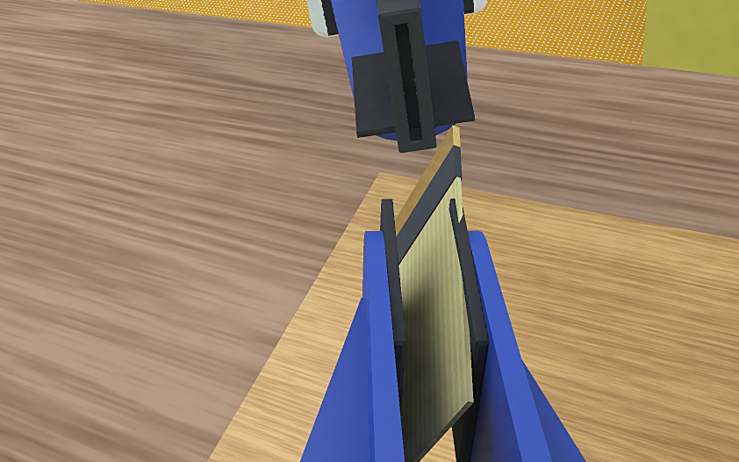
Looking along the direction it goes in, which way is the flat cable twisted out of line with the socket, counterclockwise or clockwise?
It's twisted 29.8° clockwise out of line.
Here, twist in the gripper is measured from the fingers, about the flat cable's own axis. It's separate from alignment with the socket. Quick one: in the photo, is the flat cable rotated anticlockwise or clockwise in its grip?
It's rotated clockwise in its grip.
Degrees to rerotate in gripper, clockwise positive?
-20.0°
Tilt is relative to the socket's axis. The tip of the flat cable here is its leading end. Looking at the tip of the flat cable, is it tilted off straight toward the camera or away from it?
Toward
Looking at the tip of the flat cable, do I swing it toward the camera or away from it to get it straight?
Away
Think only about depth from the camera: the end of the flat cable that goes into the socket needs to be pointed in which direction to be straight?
Away from the camera
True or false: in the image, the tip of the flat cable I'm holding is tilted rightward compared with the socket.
True
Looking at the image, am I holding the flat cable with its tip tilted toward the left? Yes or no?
No
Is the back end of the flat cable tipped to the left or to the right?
left
